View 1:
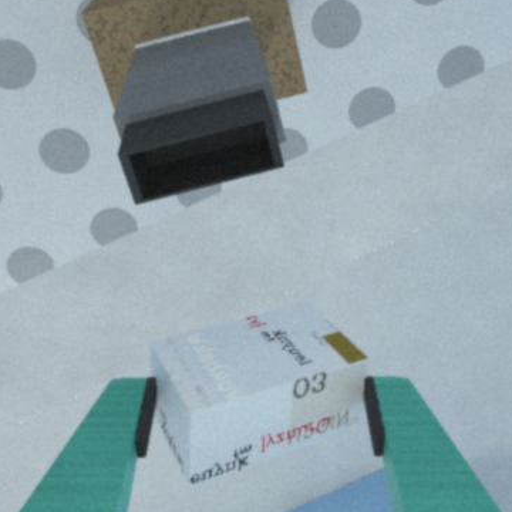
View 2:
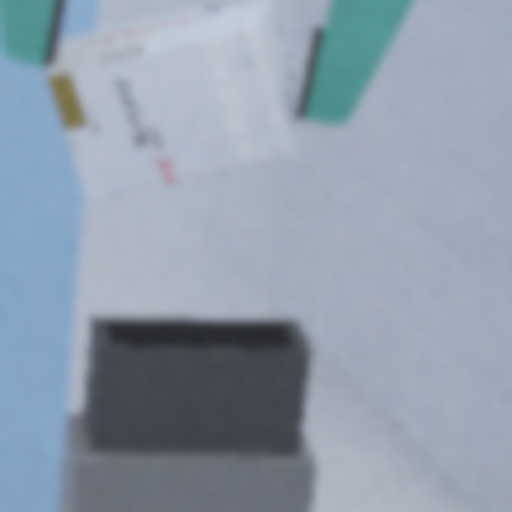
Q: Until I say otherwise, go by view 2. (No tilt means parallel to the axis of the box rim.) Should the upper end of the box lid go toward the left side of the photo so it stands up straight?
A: No
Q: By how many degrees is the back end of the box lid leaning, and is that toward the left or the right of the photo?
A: 21°, toward the left.
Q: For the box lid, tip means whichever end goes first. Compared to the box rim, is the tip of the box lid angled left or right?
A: Right.
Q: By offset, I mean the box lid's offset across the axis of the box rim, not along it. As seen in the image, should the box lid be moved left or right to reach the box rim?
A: Right
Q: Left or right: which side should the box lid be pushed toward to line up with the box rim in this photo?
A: right
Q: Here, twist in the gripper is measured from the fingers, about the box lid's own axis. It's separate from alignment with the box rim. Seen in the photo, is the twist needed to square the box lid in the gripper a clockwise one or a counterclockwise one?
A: It's a counterclockwise twist.
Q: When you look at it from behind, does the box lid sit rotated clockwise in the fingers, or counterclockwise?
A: clockwise
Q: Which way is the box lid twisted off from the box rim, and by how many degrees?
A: Clockwise, 17°
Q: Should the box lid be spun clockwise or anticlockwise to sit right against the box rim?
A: anticlockwise
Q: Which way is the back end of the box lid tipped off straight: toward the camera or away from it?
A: The back end is tipped toward the camera.
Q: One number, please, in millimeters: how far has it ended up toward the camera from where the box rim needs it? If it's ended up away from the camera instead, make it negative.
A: -45.6 mm
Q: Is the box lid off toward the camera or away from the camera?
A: away from the camera
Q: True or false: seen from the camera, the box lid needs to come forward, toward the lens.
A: True
